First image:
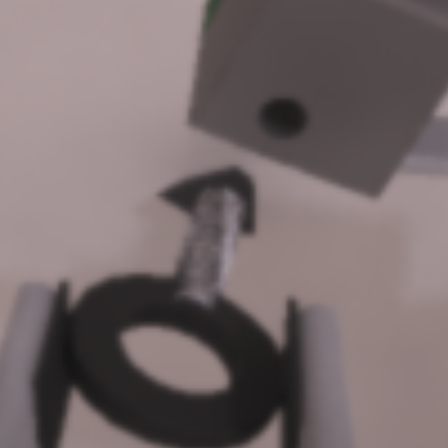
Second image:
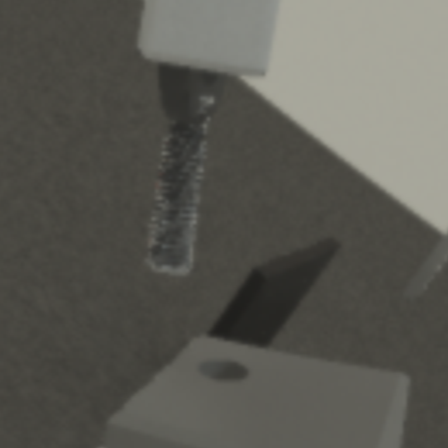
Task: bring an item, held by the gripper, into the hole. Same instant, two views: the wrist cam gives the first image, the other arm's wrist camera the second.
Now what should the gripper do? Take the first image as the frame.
Swing the item's tail end 6.0° to the right and 3.3° further from the camera, pivoting on its tip. Shift the item 7.4 mm to the right and 7.3 mm nearer to the camera. Then slide it straight in.
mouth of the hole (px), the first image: (283, 118)
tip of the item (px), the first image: (220, 206)
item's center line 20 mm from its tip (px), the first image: (193, 300)
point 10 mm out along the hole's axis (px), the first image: (283, 160)
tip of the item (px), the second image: (167, 268)
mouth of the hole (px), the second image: (223, 370)
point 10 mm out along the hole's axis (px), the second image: (229, 297)
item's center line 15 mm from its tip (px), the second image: (183, 155)
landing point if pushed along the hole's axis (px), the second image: (163, 342)
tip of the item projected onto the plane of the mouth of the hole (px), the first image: (224, 160)
